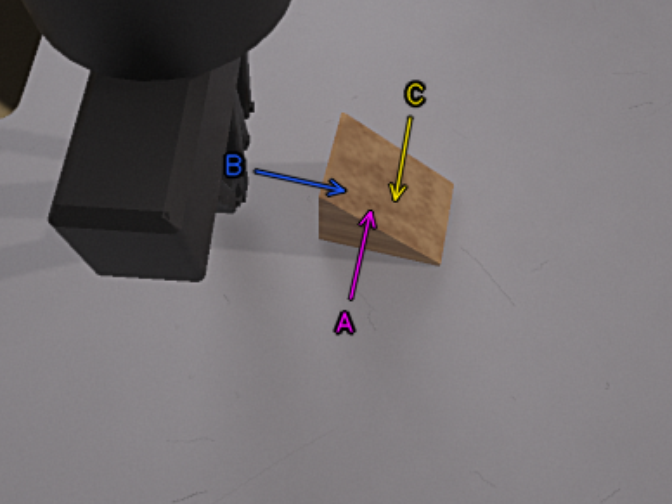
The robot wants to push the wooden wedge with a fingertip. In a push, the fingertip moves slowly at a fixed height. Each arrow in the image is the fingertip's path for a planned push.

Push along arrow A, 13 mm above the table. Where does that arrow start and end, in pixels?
From [350, 298] to [370, 212]

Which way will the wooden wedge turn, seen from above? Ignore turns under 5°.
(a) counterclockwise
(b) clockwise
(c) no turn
c
